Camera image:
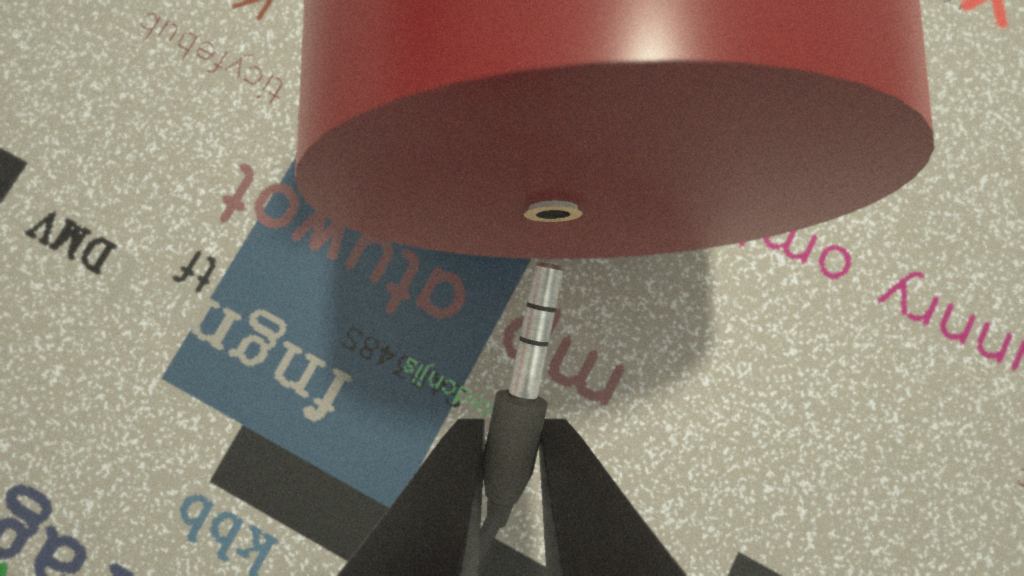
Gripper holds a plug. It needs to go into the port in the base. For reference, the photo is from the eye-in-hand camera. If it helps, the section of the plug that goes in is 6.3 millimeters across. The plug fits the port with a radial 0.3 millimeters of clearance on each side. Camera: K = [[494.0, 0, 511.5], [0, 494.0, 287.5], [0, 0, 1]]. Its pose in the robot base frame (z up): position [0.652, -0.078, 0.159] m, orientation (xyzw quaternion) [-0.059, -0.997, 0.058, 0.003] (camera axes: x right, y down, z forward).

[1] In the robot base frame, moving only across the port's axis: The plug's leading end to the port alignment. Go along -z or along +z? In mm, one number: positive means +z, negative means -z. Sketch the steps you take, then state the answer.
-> Move right ≈ 0.7 mm, along [-0.99, 0.12, 0.08]
Move to the far side ≈ -9.6 mm, along [-0.08, 0.01, -1.00]
z: 0.7 × 0.08 + -9.6 × -1.0 = 9.7 mm
=> 9.7

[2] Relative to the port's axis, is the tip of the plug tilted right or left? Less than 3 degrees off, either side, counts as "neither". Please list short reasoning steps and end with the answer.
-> Tip at (550, 263)
50 mm back along its center line: (503, 485)
If it were straight, that would be at (552, 506)
The difference has a component of 50.1 px left
At about 4.71 px/mm, that's 50.1 / 4.71 = 10.6 mm
Its rear end leans asin(10.6 / 50) = 12° that way, so its tip points right
=> Right

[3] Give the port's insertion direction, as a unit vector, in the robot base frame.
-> [-0.12, -0.99, 0.00]

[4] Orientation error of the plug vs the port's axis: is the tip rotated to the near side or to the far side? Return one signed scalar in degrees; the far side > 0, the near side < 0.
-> -9

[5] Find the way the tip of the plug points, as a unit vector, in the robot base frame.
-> [-0.31, -0.93, 0.18]

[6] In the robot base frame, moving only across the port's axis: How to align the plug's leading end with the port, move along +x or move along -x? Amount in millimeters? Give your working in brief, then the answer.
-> Move right ≈ 0.7 mm, along [-0.99, 0.12, 0.08]
Move to the far side ≈ -9.6 mm, along [-0.08, 0.01, -1.00]
x: 0.7 × -0.99 + -9.6 × -0.08 = 0.1 mm
=> +x, 0.1 mm

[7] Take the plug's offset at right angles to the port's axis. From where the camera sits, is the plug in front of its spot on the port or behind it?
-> behind

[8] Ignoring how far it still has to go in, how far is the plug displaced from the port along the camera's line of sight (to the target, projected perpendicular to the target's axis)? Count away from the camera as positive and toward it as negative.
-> +9.6 mm
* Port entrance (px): (553, 214)
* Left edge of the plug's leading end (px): (539, 261)
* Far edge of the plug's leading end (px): (550, 263)
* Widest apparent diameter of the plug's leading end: 21 px
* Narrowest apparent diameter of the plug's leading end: 0 px
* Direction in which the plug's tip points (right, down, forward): [0.20, -0.98, -0.06]
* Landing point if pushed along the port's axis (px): (549, 226)
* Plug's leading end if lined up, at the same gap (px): (553, 255)
